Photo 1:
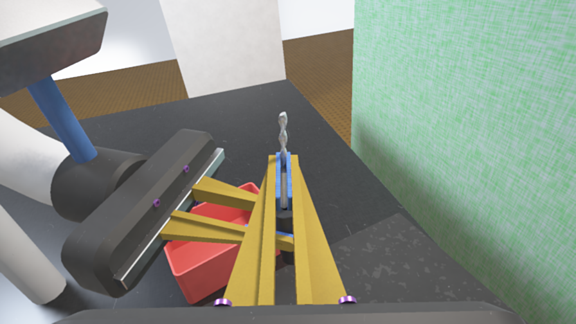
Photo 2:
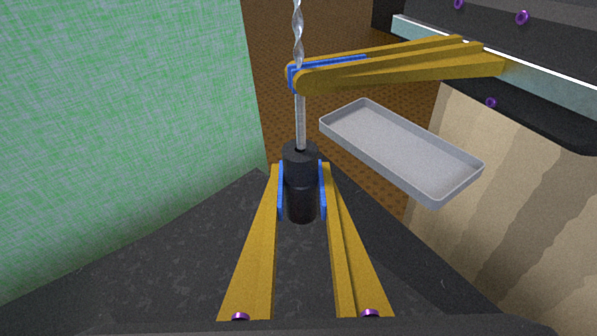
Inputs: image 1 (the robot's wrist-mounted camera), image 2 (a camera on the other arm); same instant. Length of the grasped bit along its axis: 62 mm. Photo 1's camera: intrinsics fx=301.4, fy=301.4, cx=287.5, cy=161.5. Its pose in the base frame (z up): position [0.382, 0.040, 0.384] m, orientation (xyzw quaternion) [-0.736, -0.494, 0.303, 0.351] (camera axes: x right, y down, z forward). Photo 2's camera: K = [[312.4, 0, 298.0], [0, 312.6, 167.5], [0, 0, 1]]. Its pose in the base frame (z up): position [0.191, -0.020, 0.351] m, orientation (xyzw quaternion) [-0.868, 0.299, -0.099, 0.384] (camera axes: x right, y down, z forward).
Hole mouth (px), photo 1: (285, 207)
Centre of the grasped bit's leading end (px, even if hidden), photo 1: (283, 206)
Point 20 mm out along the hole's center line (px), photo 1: (281, 181)
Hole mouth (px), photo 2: (300, 149)
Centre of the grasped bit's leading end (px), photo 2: (301, 147)
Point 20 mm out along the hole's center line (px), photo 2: (298, 112)
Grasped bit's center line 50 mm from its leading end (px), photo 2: (297, 30)
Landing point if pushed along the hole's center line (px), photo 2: (301, 150)
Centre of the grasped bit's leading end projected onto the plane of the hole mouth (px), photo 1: (284, 207)

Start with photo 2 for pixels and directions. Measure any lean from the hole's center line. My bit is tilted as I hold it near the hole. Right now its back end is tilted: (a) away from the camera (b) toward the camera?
a

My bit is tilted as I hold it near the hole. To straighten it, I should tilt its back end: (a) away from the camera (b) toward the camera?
b

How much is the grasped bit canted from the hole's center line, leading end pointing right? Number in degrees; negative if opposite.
0

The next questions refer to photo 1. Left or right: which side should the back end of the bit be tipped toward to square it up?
Left
